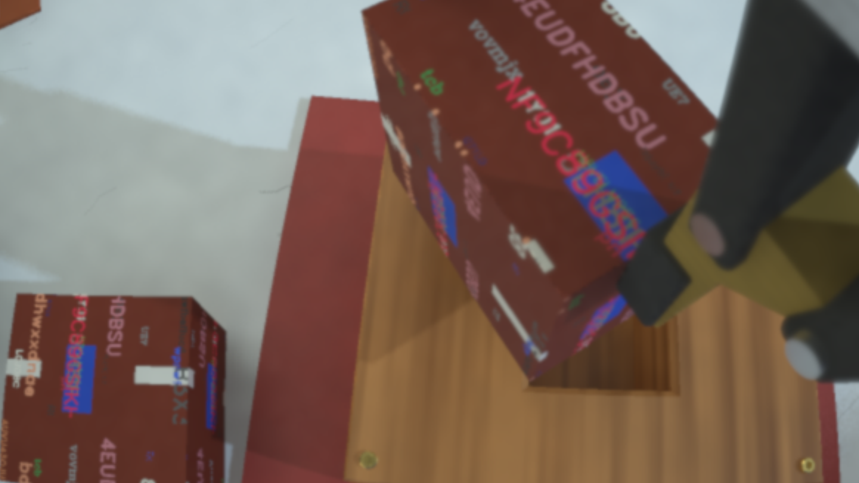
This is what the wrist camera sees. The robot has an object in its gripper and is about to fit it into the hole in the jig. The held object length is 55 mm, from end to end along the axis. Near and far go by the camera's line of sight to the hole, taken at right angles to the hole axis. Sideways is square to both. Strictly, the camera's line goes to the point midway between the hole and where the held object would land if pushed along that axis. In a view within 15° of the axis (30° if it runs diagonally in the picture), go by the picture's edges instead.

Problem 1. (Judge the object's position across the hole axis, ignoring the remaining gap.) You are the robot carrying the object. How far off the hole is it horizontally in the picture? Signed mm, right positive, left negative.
-21.7 mm
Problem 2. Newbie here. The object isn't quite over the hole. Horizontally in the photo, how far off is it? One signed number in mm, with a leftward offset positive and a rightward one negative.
+21.7 mm
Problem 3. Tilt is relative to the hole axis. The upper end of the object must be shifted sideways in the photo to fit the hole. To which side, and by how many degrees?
Right, 4°
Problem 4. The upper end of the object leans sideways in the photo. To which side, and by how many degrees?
Left, 4°
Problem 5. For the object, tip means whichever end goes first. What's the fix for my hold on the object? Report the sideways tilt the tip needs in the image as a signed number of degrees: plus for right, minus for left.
-4°
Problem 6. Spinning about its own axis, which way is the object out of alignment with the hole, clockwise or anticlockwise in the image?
It's out anticlockwise.
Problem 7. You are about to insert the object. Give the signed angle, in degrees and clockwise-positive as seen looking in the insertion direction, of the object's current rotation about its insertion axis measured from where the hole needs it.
-35°
